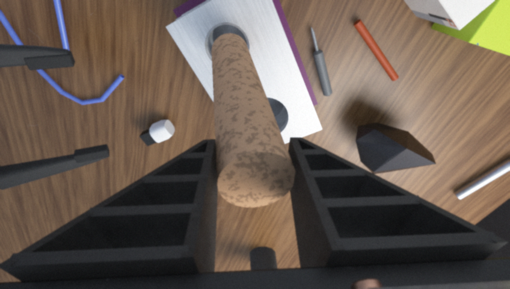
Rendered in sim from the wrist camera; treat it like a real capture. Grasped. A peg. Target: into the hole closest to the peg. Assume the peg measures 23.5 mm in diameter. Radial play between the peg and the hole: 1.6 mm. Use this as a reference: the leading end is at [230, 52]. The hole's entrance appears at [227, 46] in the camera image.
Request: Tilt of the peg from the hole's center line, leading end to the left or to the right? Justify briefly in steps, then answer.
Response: Leading end at [230, 52]
50 mm back along its center line: [237, 87]
If it were straight, that would be at [222, 82]
The difference has a component of 15.5 px to the right
At about 2.09 px/mm, that's 15.5 / 2.09 = 7.4 mm
Its tail end leans asin(7.4 / 50) = 9° that way, so its leading end points to the left
=> left
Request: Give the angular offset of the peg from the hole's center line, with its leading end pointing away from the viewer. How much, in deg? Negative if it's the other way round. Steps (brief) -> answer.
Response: Leading end at [230, 52]
50 mm back along its center line: [237, 87]
If it were straight, that would be at [222, 82]
The difference has a component of 1.1 px away from the viewer
At about 1.95 px/mm, that's 1.1 / 1.95 = 0.6 mm
Its tail end leans asin(0.6 / 50) = 1° that way, so its leading end points toward the viewer
=> -1
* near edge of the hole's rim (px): [232, 26]
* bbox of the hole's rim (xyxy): [207, 25, 247, 66]
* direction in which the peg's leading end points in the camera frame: [-0.15, -0.62, 0.77]
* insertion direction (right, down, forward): [-0.01, -0.58, 0.82]
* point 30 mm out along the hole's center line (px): [223, 60]
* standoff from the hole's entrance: 9.0 mm
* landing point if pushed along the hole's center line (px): [230, 48]
